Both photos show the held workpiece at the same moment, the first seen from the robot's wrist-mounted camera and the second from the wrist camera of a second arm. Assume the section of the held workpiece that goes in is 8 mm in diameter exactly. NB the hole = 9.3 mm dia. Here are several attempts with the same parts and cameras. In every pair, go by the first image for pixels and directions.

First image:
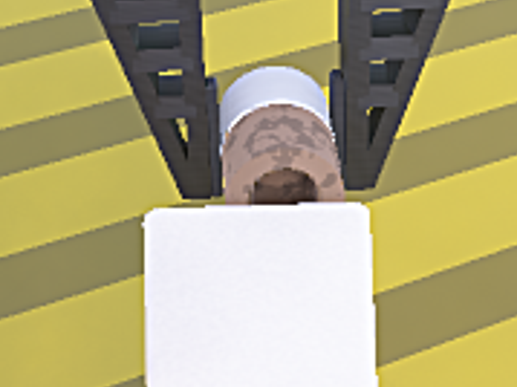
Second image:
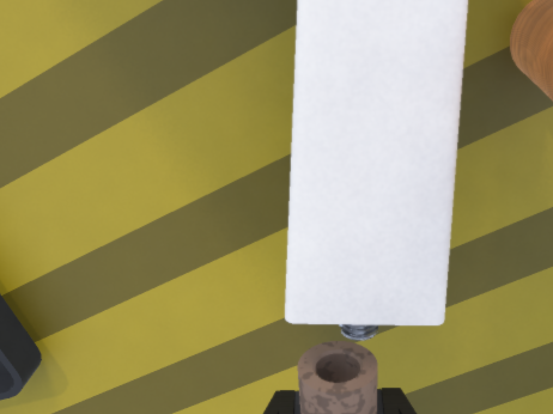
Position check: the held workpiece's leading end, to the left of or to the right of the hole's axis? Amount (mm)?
Left, 4.5 mm

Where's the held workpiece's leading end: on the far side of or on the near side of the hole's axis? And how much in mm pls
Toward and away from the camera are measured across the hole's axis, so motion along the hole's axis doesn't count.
Far side, 1.2 mm

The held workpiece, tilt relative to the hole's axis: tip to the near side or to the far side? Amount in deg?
Near side, 1°
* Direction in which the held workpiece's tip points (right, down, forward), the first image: [-0.01, -0.68, 0.73]

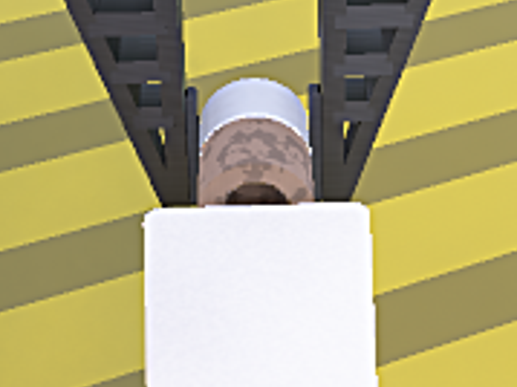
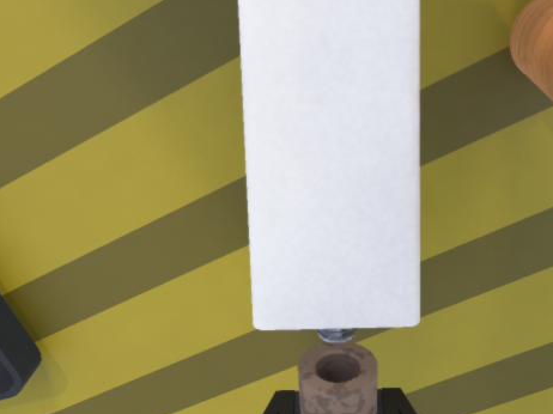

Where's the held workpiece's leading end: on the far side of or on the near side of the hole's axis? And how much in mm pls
Near side, 1.8 mm

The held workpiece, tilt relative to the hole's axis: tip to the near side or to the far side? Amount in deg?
0°
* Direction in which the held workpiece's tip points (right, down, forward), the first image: [-0.01, -0.68, 0.73]

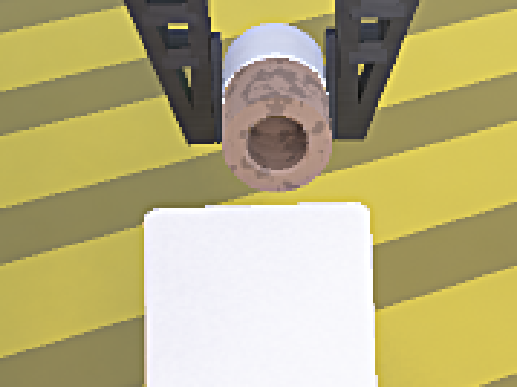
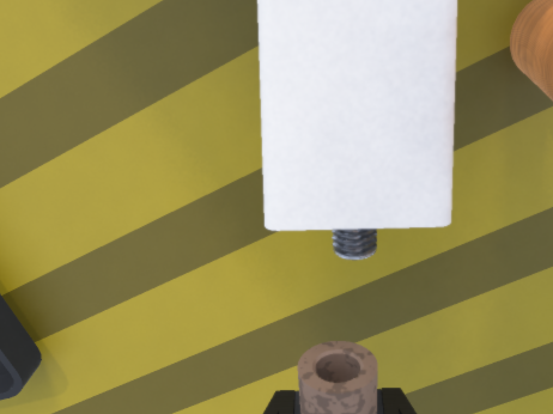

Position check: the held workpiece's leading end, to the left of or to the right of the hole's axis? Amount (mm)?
Left, 3.5 mm

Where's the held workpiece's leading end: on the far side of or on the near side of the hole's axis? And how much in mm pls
Near side, 2.4 mm

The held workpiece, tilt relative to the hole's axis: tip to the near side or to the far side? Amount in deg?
0°
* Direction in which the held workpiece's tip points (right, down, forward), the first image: [-0.01, -0.68, 0.73]

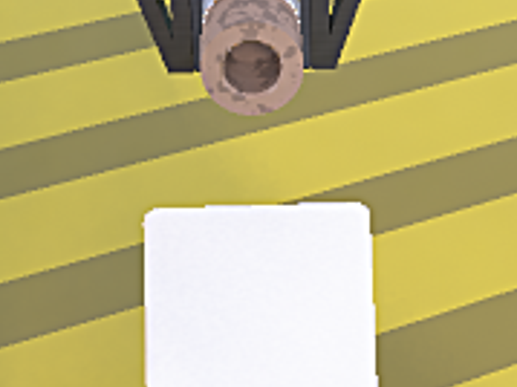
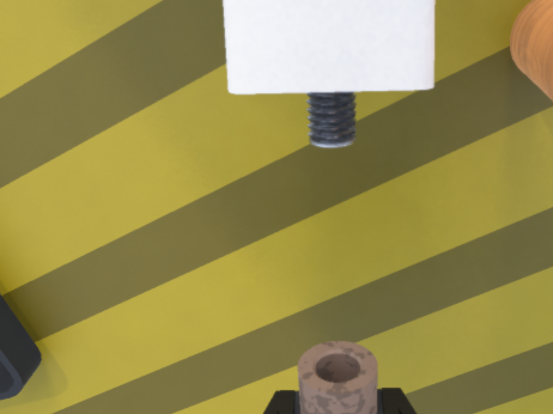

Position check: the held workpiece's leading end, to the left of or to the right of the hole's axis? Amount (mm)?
0.0 mm

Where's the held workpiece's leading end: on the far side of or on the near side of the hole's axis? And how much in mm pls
0.0 mm

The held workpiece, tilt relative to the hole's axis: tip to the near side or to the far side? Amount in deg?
0°
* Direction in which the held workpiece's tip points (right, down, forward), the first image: [-0.01, -0.68, 0.73]

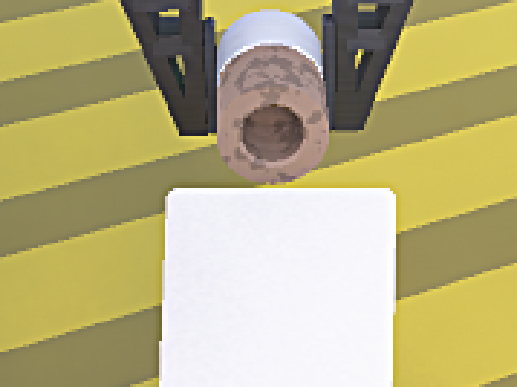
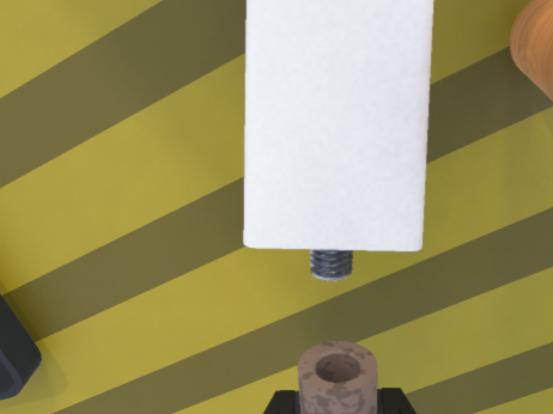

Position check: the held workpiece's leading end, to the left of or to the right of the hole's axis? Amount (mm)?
Right, 0.8 mm

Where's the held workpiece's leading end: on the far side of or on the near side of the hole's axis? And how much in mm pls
Near side, 1.2 mm

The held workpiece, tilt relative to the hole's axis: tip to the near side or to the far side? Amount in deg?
Near side, 3°
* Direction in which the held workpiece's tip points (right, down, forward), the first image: [0.03, -0.72, 0.70]

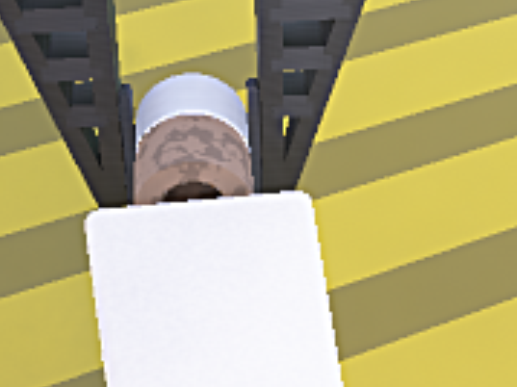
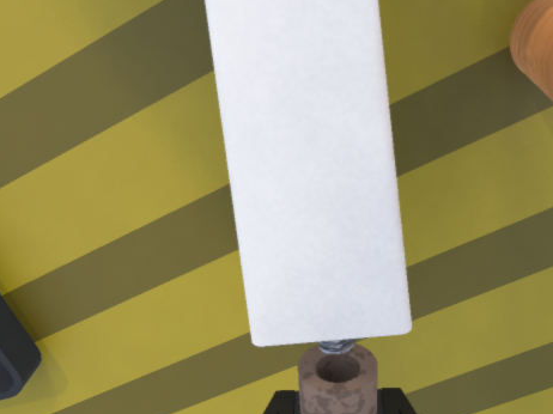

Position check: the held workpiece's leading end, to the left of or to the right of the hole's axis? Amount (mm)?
Right, 0.1 mm

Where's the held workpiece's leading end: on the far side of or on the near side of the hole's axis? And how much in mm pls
Near side, 0.2 mm

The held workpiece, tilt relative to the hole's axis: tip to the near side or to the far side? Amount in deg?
Near side, 1°
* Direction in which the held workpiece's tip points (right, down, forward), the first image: [-0.12, -0.69, 0.71]
